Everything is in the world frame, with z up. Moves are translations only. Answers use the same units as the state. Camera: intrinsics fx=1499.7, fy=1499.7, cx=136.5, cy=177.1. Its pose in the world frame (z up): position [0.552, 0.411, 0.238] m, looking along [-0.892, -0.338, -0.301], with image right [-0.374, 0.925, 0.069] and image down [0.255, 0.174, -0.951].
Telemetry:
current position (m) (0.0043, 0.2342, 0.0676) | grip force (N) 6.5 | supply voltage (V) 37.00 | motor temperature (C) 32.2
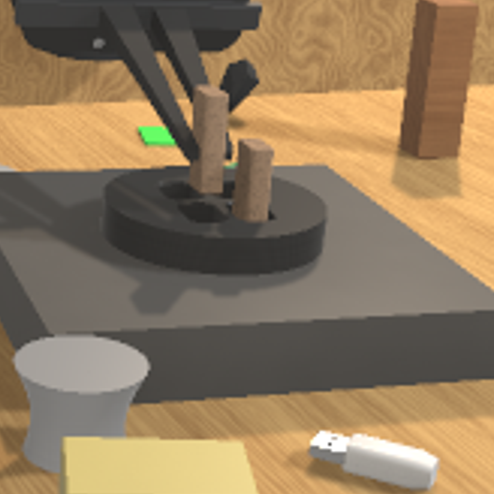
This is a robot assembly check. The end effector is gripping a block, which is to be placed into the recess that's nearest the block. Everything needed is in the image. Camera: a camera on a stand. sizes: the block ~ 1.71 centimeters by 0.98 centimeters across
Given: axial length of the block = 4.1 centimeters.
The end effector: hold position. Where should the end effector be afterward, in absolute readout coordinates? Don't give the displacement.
(0.0043, 0.2342, 0.0676)

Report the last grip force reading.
6.5 N
